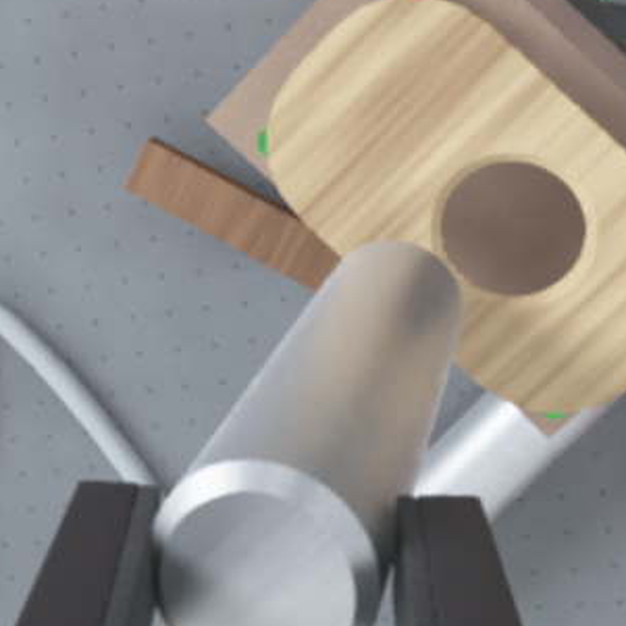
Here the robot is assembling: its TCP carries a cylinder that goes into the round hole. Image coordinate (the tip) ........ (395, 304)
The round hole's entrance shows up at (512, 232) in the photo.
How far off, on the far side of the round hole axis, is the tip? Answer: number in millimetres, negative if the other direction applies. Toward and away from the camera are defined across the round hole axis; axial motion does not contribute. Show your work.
Tip at (395, 304), round hole at (512, 232)
Gap along the axis ≈ 2.3 mm
Pushed straight in, it lands at (396, 299)
Its miss has a component of 77.2 px farther from the camera
Scale that way ≈ 5.87 px/mm
Offset = 77.2 / 5.87 = 13.2 mm
Answer: 13.2
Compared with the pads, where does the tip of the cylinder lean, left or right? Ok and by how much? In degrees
right, 12 degrees
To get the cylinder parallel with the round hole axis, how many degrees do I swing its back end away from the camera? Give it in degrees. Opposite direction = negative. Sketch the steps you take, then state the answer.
Tip at (395, 304)
50 mm back along its center line: (337, 422)
If it were straight, that would be at (366, 458)
The difference has a component of 31.1 px closer to the camera
At about 7.51 px/mm, that's 31.1 / 7.51 = 4.1 mm
Its back end leans asin(4.1 / 50) = 5° that way, so its tip points farther from the camera
Answer: 5
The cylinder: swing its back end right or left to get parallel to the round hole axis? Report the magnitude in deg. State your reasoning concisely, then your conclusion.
Tip at (395, 304)
50 mm back along its center line: (337, 422)
If it were straight, that would be at (366, 458)
The difference has a component of 31.8 px left
At about 8.16 px/mm, that's 31.8 / 8.16 = 3.9 mm
Its back end leans asin(3.9 / 50) = 4° that way, so its tip points right
Answer: right, 4 degrees
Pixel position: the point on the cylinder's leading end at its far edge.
(391, 359)
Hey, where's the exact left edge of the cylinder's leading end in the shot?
(339, 297)
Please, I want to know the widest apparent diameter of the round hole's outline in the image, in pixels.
147 px
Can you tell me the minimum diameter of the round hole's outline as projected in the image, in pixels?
137 px
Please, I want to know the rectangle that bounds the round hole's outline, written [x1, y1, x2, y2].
[440, 163, 586, 300]
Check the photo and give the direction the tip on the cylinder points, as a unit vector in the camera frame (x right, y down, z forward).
[0.24, -0.10, 0.97]
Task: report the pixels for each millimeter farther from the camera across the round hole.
6.0
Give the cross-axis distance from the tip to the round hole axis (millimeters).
22.2 mm
